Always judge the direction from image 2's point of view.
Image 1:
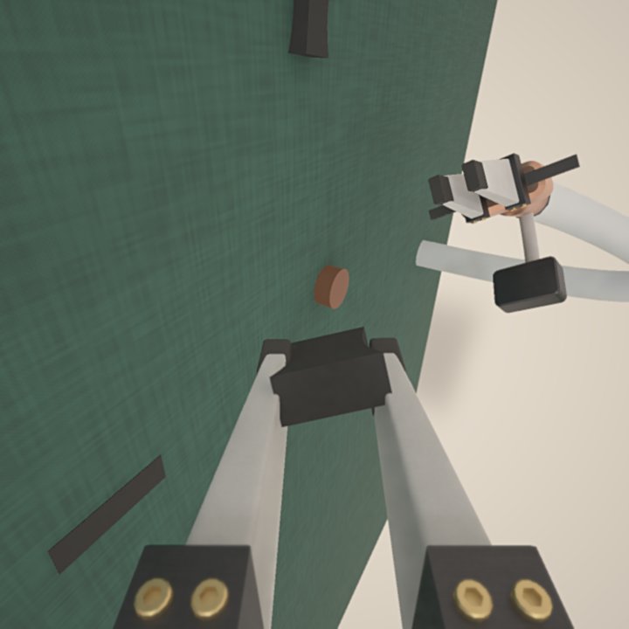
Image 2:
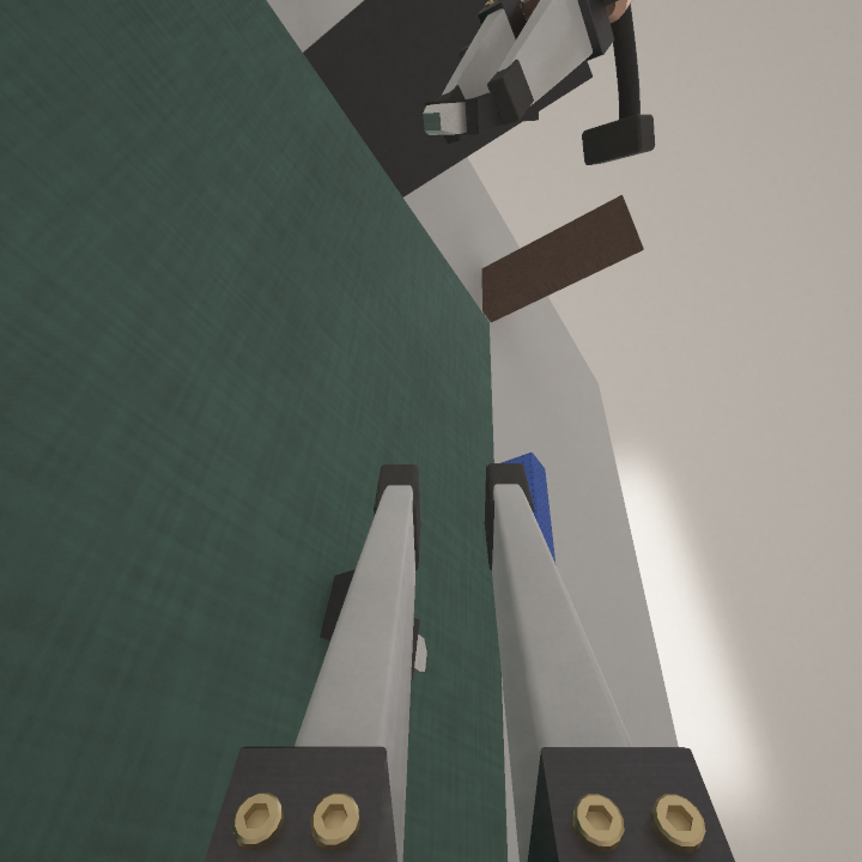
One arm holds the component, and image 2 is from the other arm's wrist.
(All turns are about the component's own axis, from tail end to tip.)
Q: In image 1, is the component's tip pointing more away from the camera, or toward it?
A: away
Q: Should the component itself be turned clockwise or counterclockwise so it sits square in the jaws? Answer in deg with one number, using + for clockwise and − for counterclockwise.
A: -12
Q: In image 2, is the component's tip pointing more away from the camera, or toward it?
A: toward
